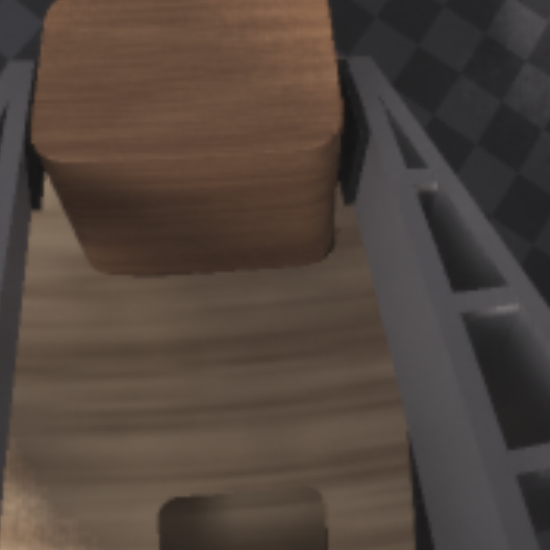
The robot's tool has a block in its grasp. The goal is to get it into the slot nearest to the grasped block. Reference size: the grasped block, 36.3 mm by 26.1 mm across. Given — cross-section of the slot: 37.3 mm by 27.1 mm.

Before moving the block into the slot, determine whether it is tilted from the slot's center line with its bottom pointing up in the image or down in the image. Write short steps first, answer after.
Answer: Bottom at (206, 194)
30 mm back along its center line: (188, 84)
If it were straight, that would be at (212, 155)
The difference has a component of 75.0 px up in the image
At about 7.9 px/mm, that's 75.0 / 7.9 = 9.5 mm
Its top leans asin(9.5 / 30) = 18° that way, so its bottom points down in the image
Answer: down
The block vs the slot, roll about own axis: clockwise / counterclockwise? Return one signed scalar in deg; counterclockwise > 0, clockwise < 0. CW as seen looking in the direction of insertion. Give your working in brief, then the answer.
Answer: Across its bottom, its midline runs from (88, 198) to (327, 185)
Matched to the slot, that would run from (88, 203) to (326, 180)
So it's rolled about 3° clockwise
Answer: -3
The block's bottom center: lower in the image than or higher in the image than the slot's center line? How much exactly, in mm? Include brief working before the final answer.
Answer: Bottom at (206, 194), slot at (221, 191)
Gap along the axis ≈ 12.0 mm
Pushed straight in, it lands at (205, 205)
Its miss has a component of 13.9 px down in the image
Scale that way ≈ 5.9 px/mm
Offset = 13.9 / 5.9 = 2.4 mm
Answer: lower, 2.4 mm
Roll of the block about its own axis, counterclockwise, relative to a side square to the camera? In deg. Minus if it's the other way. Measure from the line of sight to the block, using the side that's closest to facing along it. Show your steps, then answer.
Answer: Across its bottom, its midline runs from (88, 198) to (327, 185)
Square to the camera, that would run from (88, 212) to (324, 171)
So it's rolled about 8° clockwise
Answer: -8
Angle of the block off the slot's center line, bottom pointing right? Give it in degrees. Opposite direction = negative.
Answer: 5
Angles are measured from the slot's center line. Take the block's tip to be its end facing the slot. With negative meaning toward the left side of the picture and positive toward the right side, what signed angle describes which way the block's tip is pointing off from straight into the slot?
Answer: +5°
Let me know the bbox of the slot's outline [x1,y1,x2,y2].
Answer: [104, 103, 341, 278]
